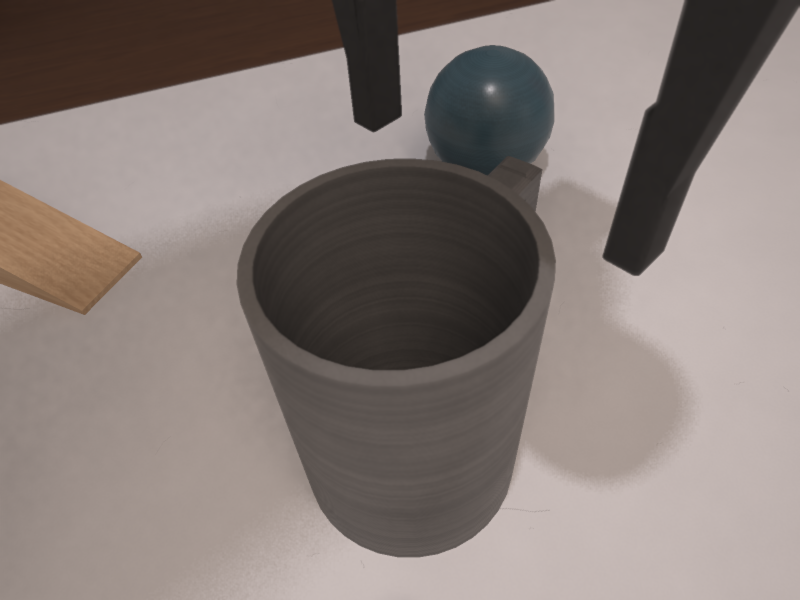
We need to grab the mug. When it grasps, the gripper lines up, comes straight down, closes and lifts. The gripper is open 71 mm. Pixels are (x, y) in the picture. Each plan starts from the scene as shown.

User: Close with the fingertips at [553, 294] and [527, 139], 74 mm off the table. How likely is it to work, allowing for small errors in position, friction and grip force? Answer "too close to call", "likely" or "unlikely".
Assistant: unlikely

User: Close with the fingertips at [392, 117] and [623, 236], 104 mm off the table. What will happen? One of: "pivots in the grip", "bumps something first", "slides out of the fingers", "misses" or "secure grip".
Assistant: misses

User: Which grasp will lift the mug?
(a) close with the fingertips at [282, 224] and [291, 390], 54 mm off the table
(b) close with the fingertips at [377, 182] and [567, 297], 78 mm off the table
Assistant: (b)
